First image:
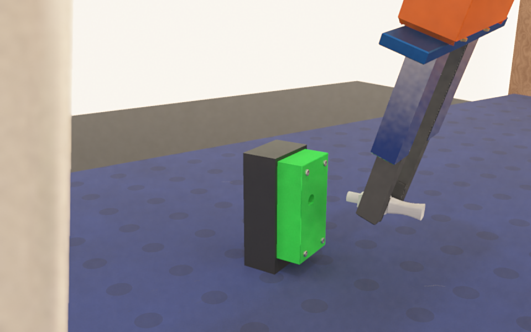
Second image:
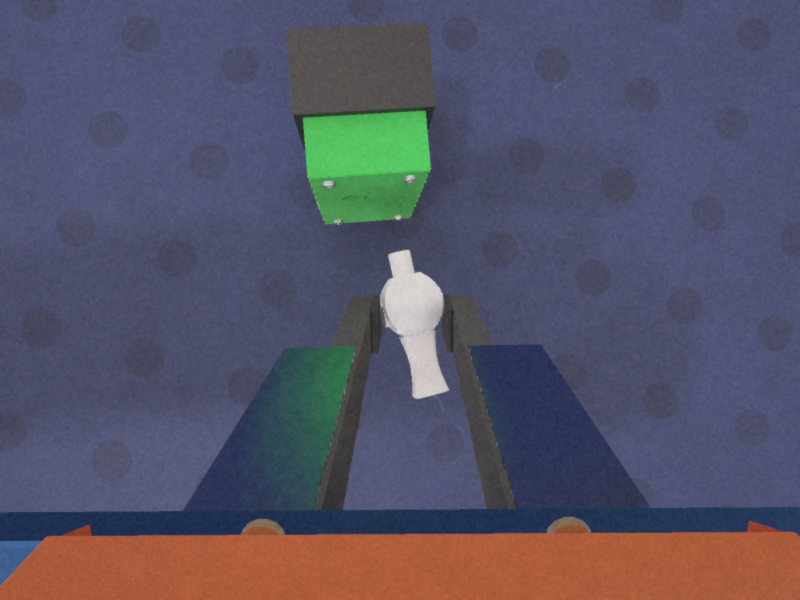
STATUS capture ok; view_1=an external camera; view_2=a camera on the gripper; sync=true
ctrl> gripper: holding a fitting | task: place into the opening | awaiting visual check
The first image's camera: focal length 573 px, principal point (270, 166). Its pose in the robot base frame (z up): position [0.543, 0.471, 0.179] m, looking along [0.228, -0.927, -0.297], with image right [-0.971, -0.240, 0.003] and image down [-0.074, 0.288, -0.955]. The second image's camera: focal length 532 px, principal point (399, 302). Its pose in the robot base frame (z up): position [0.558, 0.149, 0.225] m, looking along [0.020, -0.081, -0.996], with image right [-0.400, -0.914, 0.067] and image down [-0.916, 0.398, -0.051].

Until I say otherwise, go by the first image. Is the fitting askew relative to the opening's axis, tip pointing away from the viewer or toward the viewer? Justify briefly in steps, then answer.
If it were straight, the fitting would be seen about 67° from end-on
It's seen about 76° from end-on
Its rear end leans 76 - 67 = 9° away from the viewer, so its tip points toward the viewer
Final answer: toward
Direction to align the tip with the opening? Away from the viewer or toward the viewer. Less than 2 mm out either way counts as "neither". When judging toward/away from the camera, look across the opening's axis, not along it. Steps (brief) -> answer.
The first image: tip at (347, 196), opening at (311, 200)
The second image: tip at (398, 252), opening at (355, 198)
Let g be the gap along the axis, d the offset away from the first image's camera, and s the offset downward in the first image
s ≈ -7.1 mm
In the first image it looks 22.1 mm out along the axis: 0.9 g + 0.44 d = 22.1
In the second image it looks 12.7 mm across the axis (right is positive): 0.92 d - 0.39 s = 12.7
Solving: g = 19.3 mm, d = 10.8 mm
Final answer: toward
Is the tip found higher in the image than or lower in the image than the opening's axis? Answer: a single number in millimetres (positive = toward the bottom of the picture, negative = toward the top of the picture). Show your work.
Tip at (347, 196), opening at (311, 200)
Gap along the axis ≈ 19.4 mm
Pushed straight in, it lands at (320, 191)
Its miss has a component of 11.1 px toward the top of the picture
Scale that way ≈ 1.56 px/mm
Offset = 11.1 / 1.56 = 7.1 mm
Final answer: -7.1
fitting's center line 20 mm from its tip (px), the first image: (378, 203)
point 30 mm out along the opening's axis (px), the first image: (354, 210)
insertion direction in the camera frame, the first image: [-0.84, -0.16, 0.51]
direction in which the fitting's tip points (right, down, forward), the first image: [-0.91, -0.17, 0.38]
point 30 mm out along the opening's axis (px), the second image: (362, 288)
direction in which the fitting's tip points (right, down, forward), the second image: [-0.22, -0.98, -0.02]
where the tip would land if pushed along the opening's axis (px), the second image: (393, 193)
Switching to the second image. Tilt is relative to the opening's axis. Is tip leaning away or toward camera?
toward
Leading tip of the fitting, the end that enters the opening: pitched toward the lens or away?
Toward the lens
